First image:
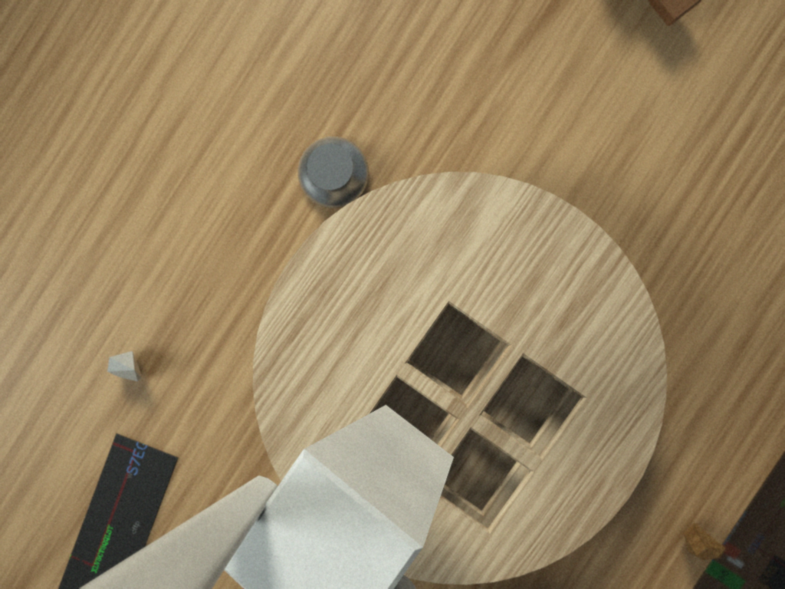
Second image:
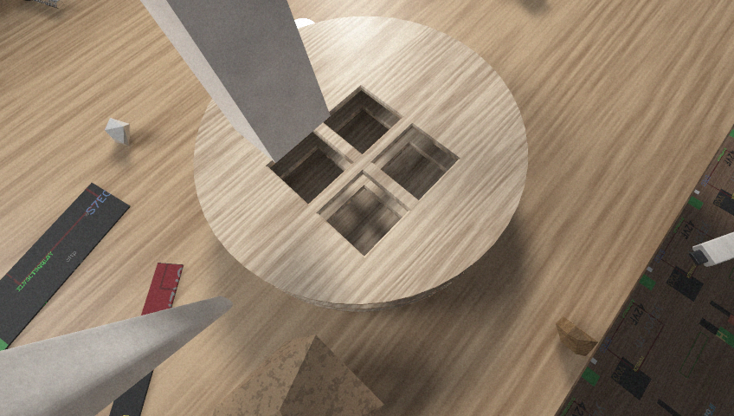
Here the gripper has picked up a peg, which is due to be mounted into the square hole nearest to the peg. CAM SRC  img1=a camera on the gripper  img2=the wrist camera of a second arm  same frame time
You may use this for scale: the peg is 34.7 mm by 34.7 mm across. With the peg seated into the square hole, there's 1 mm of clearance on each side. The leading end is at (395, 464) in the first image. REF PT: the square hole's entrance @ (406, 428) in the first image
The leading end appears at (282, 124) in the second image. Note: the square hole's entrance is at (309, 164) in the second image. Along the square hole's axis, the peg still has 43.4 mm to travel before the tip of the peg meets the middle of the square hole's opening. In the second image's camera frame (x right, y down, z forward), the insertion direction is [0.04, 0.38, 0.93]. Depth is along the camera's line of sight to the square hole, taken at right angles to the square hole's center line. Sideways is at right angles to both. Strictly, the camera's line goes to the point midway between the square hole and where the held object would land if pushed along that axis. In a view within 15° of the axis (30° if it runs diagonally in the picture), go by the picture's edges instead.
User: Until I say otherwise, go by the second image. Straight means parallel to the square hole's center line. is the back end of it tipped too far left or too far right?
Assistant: left
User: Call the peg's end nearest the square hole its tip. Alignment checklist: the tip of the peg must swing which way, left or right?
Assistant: left
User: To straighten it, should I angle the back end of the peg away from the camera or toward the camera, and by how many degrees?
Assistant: Toward the camera, 10.5 degrees
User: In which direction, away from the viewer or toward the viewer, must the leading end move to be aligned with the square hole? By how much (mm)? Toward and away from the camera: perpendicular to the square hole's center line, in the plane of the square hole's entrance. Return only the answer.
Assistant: 0.4 mm away
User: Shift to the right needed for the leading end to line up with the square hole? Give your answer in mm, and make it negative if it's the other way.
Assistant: 5.4
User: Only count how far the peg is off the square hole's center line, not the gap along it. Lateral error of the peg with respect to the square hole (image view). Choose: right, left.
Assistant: Left
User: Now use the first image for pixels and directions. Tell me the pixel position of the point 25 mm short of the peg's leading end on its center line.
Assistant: (383, 479)
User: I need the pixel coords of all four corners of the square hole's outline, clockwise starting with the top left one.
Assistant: (397, 377), (456, 419), (414, 478), (355, 436)
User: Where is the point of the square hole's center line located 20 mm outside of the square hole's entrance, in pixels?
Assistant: (406, 439)
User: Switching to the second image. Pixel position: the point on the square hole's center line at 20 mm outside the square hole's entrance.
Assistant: (302, 146)
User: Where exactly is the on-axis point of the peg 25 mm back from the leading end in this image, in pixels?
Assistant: (260, 83)
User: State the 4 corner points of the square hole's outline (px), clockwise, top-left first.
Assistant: (267, 165), (311, 128), (352, 162), (307, 203)
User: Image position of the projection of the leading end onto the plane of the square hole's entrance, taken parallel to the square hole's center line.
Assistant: (301, 168)
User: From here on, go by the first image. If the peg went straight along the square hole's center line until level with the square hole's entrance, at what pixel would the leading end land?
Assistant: (397, 434)
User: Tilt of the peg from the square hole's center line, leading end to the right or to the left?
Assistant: Right
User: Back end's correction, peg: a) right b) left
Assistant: a
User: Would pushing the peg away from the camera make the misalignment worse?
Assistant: Yes
